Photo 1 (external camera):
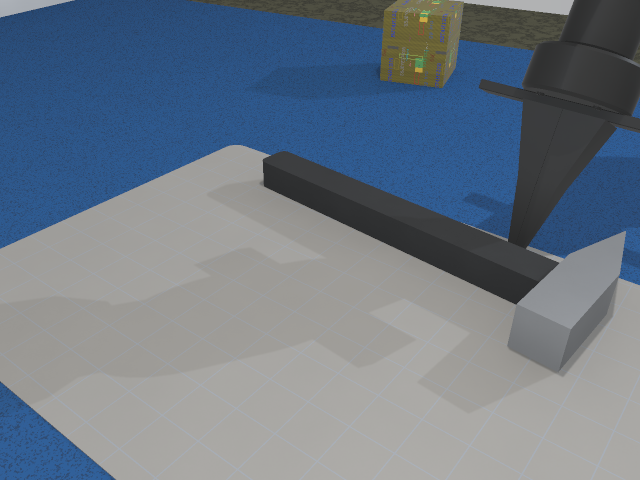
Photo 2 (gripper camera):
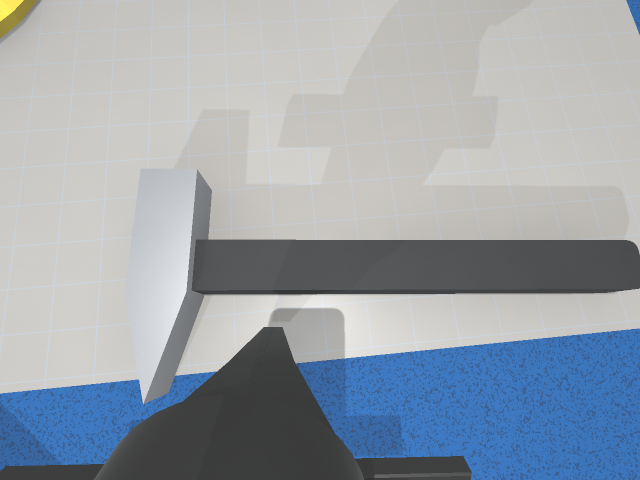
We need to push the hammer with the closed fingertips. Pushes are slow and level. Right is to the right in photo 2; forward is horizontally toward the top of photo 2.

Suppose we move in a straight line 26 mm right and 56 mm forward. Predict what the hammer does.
It slides, and turns counterclockwise by about 30° (seen from above).

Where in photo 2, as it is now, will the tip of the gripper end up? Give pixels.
(324, 225)

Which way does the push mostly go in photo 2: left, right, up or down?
up

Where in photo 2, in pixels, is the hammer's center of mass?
(201, 260)

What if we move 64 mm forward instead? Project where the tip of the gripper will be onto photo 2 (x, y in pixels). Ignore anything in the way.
(277, 210)
